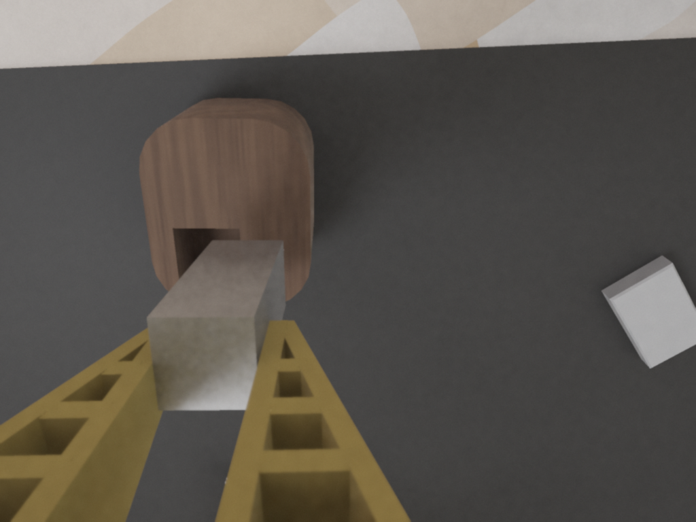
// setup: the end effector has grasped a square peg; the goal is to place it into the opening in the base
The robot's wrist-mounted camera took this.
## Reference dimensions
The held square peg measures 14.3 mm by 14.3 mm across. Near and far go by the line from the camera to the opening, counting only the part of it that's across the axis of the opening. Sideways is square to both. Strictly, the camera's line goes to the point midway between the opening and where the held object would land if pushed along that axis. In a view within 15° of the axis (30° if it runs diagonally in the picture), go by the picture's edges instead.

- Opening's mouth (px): [209, 258]
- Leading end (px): [249, 273]
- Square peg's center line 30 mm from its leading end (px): [218, 337]
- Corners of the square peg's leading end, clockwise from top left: [212, 240], [283, 240], [285, 305], [217, 305]
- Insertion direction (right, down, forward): [-0.03, -0.42, 0.91]
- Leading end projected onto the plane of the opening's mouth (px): [256, 251]

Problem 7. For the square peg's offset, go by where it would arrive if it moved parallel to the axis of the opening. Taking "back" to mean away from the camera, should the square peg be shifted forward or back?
back

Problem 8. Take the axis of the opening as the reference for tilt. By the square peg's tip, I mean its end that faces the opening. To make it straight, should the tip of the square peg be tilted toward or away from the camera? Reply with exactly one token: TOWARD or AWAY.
TOWARD

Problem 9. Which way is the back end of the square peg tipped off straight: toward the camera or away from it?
The back end is tipped toward the camera.

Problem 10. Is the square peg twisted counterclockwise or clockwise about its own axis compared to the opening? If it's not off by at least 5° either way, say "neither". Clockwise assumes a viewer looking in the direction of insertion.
neither
